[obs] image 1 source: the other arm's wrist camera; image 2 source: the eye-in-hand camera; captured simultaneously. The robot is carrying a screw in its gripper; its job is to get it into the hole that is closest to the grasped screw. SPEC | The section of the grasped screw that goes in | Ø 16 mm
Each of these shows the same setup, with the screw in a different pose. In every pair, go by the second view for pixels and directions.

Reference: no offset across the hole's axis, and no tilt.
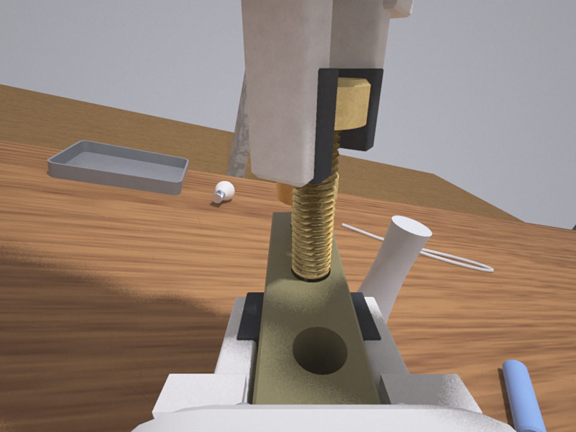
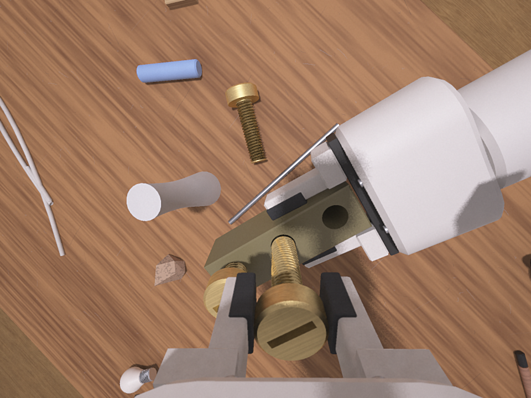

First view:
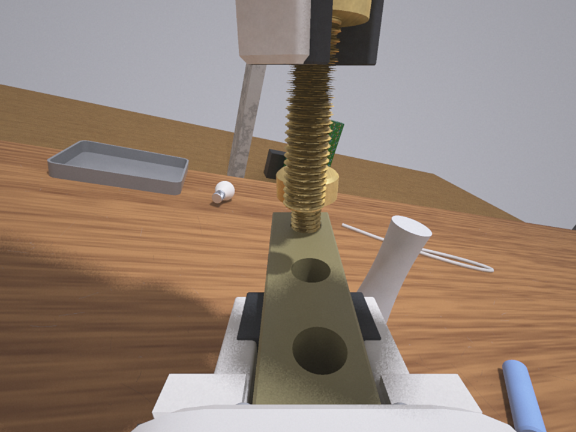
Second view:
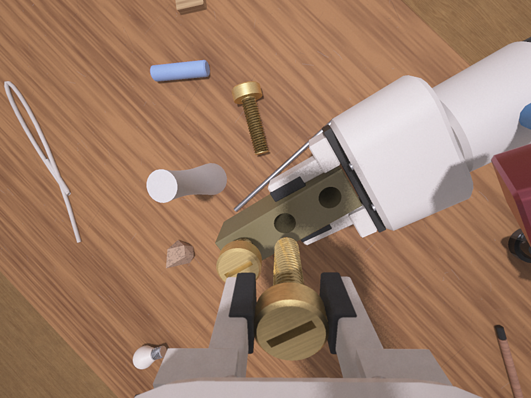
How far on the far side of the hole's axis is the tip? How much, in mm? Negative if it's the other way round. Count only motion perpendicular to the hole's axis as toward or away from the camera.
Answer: 4.2
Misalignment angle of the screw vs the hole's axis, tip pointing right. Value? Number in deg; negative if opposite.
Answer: 2
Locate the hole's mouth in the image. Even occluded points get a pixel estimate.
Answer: (284, 223)
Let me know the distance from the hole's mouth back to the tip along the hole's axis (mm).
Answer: 28.6

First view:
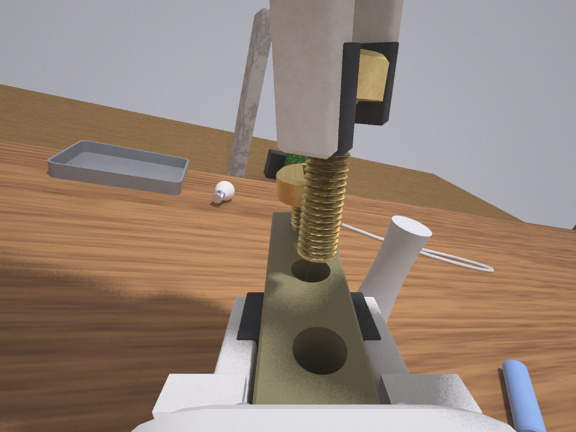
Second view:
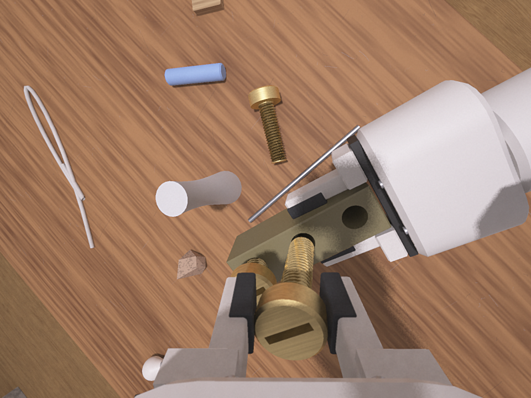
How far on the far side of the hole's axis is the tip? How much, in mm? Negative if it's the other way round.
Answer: -1.8
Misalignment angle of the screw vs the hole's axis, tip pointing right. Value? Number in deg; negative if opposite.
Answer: 7
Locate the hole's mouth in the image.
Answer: (303, 243)
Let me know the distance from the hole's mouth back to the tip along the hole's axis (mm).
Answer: 7.9
